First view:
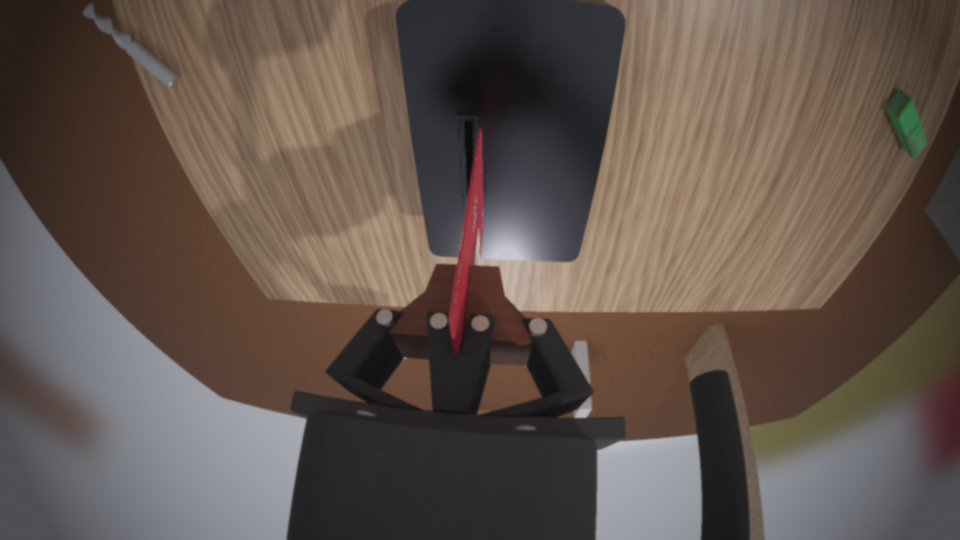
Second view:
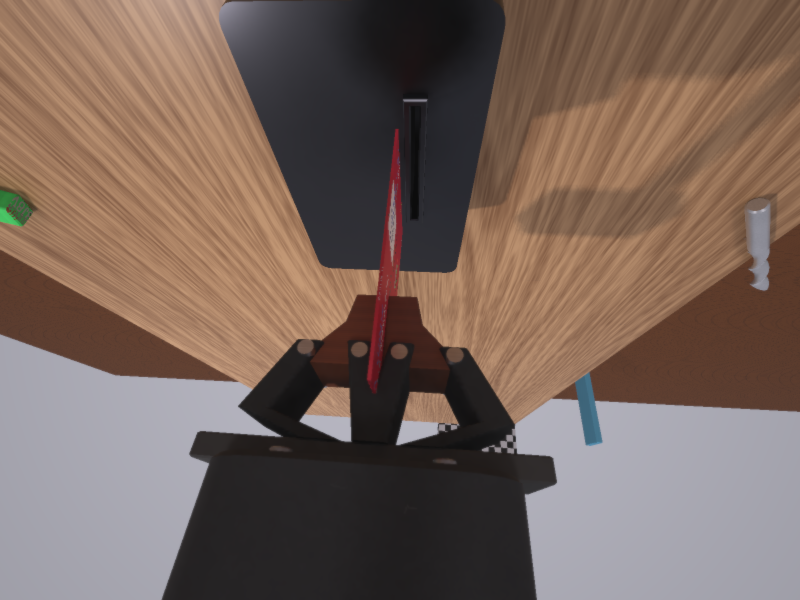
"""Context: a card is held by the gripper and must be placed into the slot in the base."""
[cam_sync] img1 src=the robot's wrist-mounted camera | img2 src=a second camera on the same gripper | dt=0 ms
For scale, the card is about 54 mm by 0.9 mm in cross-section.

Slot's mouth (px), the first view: (469, 178)
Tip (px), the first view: (481, 183)
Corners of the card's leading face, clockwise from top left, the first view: (479, 130), (481, 130), (483, 227), (481, 227)
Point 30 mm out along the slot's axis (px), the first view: (462, 223)
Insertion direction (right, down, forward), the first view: [0.08, -0.76, 0.65]
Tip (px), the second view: (399, 189)
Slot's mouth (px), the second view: (414, 173)
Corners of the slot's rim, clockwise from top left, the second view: (410, 107), (419, 107), (417, 219), (411, 219)
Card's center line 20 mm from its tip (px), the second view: (396, 227)
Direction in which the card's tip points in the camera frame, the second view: [0.07, -0.88, 0.47]
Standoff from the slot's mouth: 6.7 mm
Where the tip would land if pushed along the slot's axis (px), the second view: (400, 177)
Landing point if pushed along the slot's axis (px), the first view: (482, 174)
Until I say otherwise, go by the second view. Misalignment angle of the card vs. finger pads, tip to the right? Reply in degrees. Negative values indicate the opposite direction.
0
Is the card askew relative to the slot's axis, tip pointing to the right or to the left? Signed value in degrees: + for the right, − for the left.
0
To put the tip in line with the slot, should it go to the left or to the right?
Right
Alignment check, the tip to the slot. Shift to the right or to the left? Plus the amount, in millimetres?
Right, 5.6 mm
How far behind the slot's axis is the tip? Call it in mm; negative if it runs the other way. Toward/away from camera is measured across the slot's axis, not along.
2.5
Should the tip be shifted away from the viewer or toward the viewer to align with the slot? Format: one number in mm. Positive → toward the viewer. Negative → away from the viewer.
2.5
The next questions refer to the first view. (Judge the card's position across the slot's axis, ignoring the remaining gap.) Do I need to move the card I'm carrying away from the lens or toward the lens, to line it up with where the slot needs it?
I need to move it away from the lens.
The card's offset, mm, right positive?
5.4 mm
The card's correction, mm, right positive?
-5.4 mm
